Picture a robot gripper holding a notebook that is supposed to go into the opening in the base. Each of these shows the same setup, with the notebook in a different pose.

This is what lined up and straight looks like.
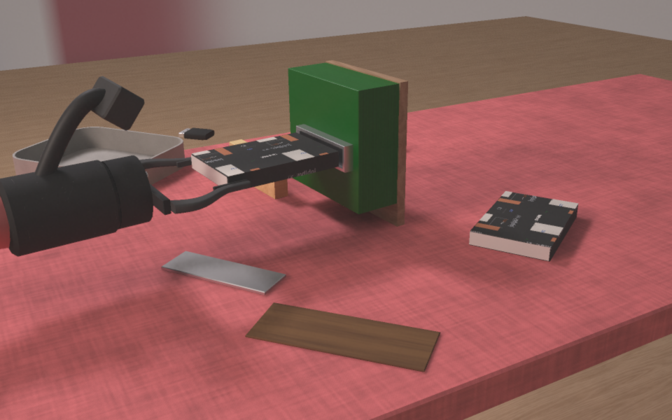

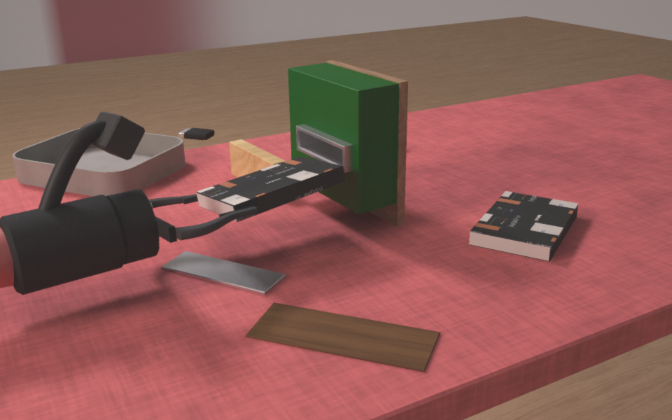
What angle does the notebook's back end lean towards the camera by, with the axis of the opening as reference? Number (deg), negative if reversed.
0

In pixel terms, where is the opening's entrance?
x=319, y=148

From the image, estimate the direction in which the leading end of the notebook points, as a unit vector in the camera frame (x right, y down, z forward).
[0.80, -0.32, 0.50]

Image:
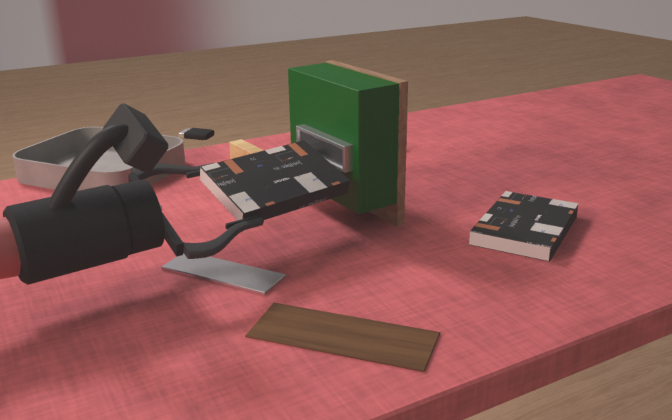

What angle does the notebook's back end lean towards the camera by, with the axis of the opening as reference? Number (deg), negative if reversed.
3

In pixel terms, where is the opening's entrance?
x=319, y=148

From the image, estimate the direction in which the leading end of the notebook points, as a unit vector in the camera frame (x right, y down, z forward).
[0.79, -0.26, 0.55]
